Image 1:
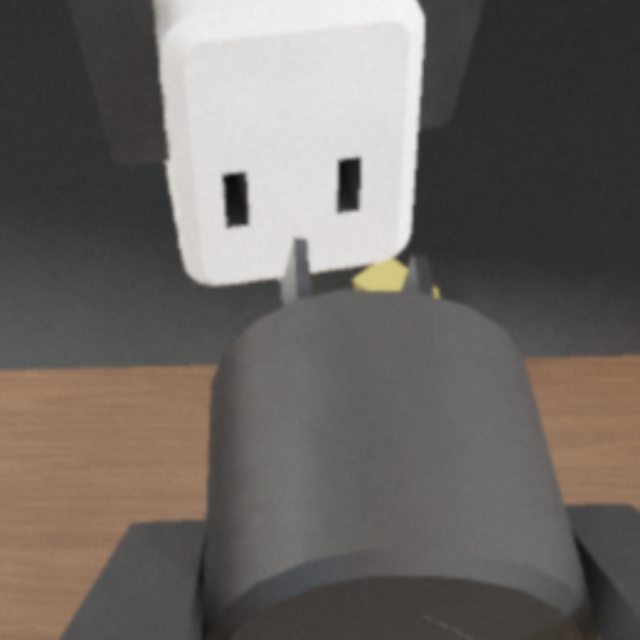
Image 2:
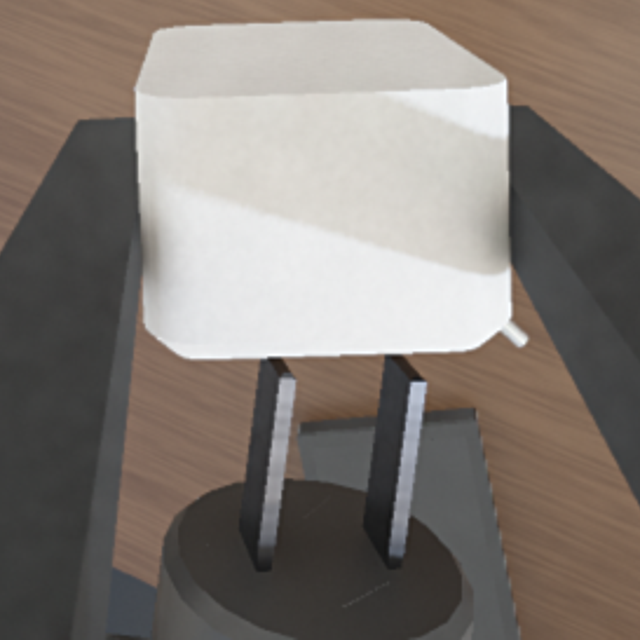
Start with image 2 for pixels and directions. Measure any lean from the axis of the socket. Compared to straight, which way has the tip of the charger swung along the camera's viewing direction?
Away from the camera

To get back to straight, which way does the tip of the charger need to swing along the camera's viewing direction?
Toward the camera

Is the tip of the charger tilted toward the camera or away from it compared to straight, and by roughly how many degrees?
Away from the camera, 2°

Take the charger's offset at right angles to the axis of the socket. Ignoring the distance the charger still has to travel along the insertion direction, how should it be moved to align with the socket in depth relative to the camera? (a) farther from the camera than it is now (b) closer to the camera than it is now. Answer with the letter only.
b

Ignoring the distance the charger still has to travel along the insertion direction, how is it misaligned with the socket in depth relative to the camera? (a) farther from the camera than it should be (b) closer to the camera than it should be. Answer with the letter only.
a

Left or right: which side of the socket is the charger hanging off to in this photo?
right

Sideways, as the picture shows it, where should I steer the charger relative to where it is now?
Further left

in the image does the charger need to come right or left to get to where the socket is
left

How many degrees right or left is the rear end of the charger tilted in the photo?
9° left.
